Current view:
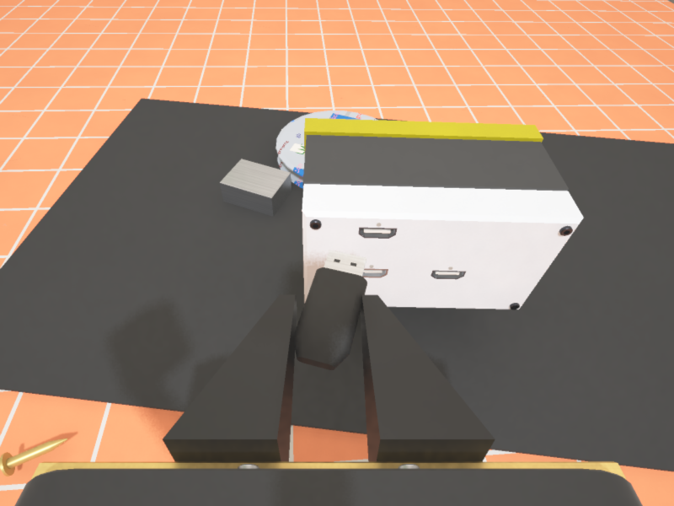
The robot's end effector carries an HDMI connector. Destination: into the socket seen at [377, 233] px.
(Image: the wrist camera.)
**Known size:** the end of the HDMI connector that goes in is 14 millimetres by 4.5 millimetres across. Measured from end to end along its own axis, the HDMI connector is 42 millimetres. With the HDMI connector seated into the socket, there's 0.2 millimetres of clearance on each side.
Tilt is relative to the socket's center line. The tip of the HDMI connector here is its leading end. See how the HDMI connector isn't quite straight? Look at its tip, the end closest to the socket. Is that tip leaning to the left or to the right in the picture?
Right
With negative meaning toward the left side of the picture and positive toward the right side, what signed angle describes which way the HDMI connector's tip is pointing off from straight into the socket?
+16°
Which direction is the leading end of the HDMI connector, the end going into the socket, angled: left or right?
right
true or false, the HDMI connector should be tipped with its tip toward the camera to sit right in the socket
false
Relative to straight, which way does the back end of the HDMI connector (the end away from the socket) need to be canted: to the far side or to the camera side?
Camera side
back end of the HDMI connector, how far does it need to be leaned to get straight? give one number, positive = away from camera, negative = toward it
-4°
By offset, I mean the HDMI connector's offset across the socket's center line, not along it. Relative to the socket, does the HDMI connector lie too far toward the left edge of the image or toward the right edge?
It lies too far toward the left edge.
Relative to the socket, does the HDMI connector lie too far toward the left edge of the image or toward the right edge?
It lies too far toward the left edge.
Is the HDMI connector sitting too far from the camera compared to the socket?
No
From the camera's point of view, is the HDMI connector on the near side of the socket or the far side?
The near side.
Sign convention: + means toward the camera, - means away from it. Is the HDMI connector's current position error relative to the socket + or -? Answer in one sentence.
The error is +.
